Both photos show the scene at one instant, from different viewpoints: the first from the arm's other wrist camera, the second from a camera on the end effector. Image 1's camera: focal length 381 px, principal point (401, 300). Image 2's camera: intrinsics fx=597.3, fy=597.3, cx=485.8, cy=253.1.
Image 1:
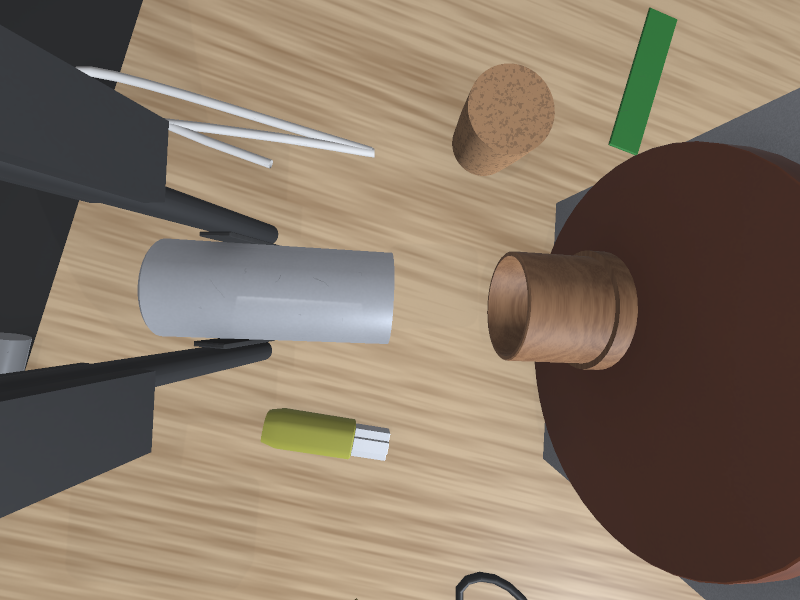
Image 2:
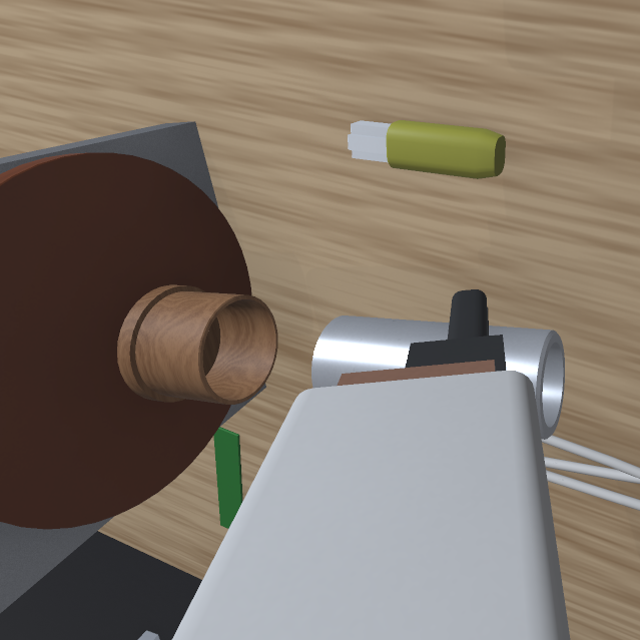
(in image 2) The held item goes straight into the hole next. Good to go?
Yes. It's lined up and straight, so slide it straight in.
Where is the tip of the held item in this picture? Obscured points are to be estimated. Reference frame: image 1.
(389, 298)
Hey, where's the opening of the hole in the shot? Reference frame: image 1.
(505, 305)
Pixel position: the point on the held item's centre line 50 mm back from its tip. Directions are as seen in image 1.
(228, 290)
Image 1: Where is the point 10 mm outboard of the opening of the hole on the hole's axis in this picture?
(476, 304)
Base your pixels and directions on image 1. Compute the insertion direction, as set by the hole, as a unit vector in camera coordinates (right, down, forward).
[0.99, 0.05, 0.11]
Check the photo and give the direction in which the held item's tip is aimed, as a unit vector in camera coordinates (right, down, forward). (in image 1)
[0.99, 0.05, 0.12]
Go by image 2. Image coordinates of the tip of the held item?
(340, 362)
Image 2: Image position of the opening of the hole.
(242, 349)
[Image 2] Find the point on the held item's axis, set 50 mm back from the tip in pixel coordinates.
(489, 377)
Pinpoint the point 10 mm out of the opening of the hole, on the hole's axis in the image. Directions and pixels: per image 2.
(266, 351)
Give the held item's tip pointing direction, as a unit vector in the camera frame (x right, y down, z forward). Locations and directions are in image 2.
[-0.94, -0.02, 0.35]
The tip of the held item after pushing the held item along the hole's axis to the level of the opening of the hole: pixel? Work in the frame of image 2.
(240, 352)
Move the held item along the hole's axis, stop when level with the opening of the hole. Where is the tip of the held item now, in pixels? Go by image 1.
(506, 304)
